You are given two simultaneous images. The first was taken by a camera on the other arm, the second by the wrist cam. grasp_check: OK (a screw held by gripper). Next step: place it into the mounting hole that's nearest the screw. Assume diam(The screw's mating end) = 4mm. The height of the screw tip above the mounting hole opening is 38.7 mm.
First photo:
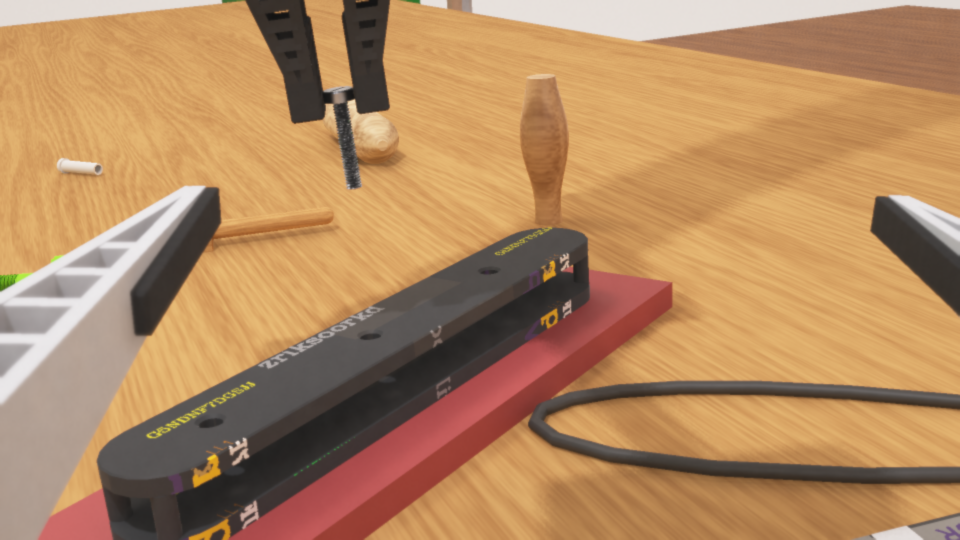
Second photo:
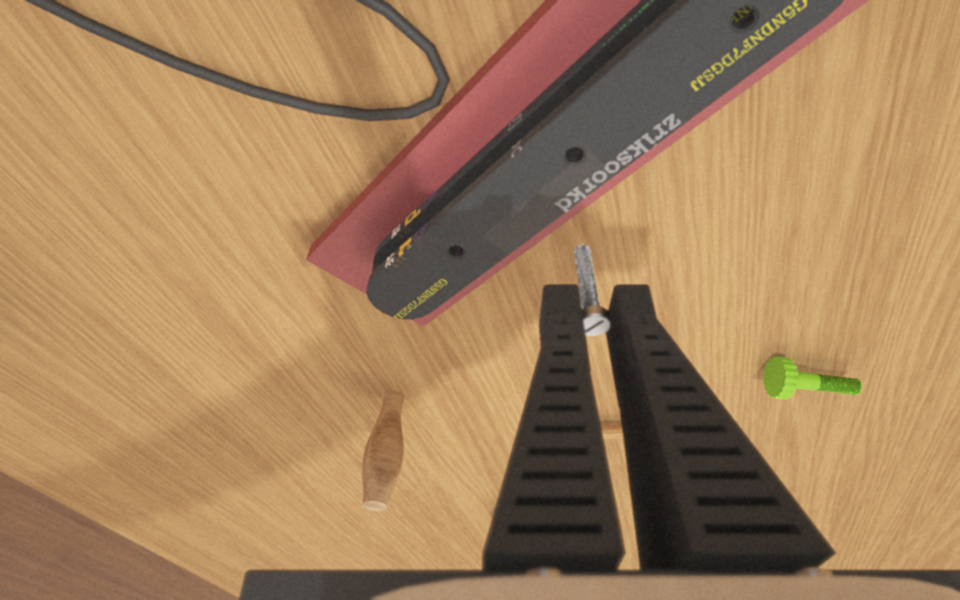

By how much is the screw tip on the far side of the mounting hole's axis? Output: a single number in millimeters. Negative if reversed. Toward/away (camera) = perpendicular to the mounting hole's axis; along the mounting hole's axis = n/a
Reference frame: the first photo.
+0.1
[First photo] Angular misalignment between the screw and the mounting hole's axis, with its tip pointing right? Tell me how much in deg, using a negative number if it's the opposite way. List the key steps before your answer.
Tip at (354, 187)
20 mm back along its center line: (340, 106)
If it were straight, that would be at (345, 106)
The difference has a component of 4.4 px left
At about 4.23 px/mm, that's 4.4 / 4.23 = 1.0 mm
Its back end leans asin(1.0 / 20) = 3° that way, so its tip points right
Answer: +3
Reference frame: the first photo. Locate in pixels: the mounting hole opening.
(370, 334)
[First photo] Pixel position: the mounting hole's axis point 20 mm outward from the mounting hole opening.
(361, 260)
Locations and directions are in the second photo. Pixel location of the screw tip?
(581, 249)
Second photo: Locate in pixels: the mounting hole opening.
(574, 156)
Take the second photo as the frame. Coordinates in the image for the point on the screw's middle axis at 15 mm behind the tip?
(589, 295)
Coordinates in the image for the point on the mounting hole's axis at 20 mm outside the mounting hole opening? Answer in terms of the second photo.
(578, 200)
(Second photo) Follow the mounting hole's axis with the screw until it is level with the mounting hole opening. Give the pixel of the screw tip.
(574, 156)
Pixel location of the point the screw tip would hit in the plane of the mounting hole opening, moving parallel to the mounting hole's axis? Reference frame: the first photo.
(370, 334)
